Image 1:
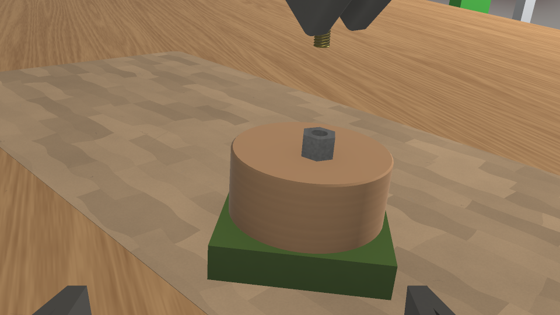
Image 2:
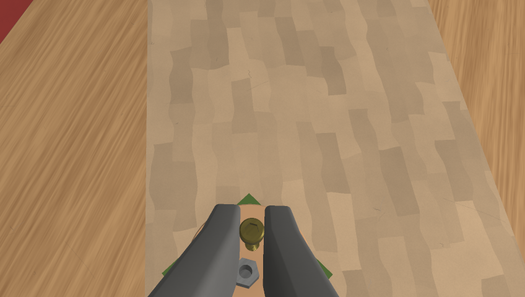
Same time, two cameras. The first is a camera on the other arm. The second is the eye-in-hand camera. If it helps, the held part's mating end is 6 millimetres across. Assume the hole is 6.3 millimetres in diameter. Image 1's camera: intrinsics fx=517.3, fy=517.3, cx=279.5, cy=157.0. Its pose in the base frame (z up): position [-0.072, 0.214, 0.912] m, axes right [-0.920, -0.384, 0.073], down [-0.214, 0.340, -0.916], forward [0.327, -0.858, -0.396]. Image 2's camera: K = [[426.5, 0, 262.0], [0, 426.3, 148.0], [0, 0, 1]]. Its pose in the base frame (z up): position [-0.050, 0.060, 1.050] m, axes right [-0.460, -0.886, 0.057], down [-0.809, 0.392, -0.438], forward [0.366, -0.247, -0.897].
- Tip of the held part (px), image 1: (321, 46)
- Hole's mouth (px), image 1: (319, 133)
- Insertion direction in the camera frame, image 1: [-0.07, 0.92, 0.40]
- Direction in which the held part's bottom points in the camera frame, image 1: [-0.04, 0.91, 0.42]
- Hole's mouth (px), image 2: (245, 271)
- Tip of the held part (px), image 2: (252, 244)
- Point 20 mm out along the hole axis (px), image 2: (246, 263)
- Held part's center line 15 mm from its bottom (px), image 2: (251, 234)
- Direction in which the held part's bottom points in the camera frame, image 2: [-0.01, 0.44, 0.90]
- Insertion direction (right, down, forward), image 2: [-0.06, 0.44, 0.90]
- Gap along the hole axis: 31 mm
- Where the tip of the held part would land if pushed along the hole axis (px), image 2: (249, 259)
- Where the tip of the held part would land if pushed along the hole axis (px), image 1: (313, 127)
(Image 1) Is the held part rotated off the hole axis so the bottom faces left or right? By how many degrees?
2 degrees right
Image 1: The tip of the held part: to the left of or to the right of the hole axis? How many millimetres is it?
3 mm left
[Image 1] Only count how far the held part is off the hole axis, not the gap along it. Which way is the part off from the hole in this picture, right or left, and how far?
Left, 3 mm
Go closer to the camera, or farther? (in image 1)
Closer.
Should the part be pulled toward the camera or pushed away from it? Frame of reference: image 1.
pulled
